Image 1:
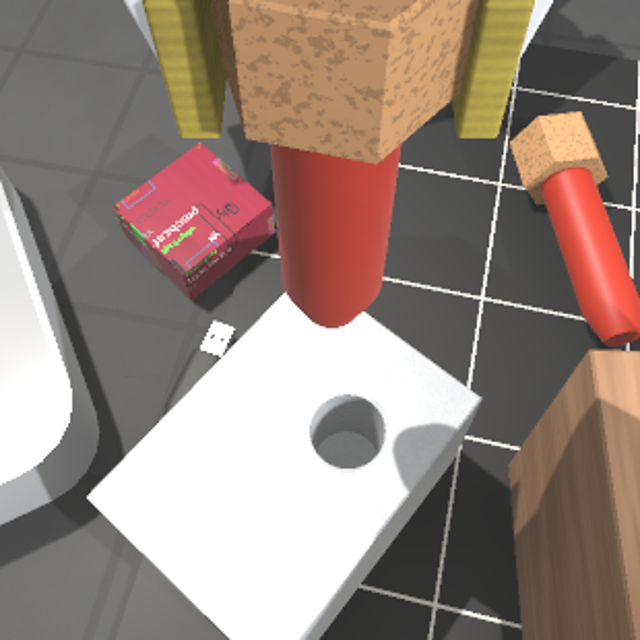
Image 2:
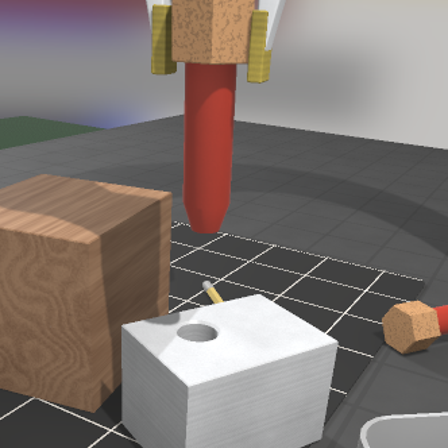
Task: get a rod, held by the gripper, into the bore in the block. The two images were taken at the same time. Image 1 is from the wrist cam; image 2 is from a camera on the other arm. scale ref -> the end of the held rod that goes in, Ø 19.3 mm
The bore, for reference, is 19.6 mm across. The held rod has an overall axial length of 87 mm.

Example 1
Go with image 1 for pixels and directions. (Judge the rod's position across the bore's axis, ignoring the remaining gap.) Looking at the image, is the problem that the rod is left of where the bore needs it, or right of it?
It's left of it.

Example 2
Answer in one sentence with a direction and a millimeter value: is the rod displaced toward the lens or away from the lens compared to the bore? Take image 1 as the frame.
It is displaced 9.4 mm away from the lens.

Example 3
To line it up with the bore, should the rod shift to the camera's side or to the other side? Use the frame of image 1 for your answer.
the camera's side
